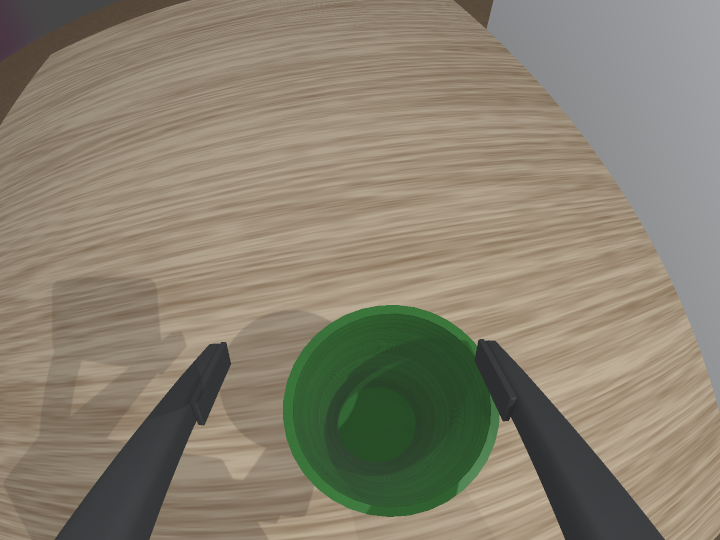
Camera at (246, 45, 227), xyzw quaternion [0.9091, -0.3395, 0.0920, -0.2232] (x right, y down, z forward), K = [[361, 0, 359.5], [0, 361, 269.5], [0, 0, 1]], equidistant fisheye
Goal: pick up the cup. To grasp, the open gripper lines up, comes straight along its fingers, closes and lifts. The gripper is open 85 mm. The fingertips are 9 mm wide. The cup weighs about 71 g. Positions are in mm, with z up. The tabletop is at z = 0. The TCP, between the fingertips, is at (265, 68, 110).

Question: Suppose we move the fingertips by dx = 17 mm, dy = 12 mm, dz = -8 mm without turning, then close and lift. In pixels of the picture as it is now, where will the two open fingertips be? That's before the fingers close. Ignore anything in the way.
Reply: (254, 308) and (474, 305)

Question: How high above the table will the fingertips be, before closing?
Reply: 102 mm

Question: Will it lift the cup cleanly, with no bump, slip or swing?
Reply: No
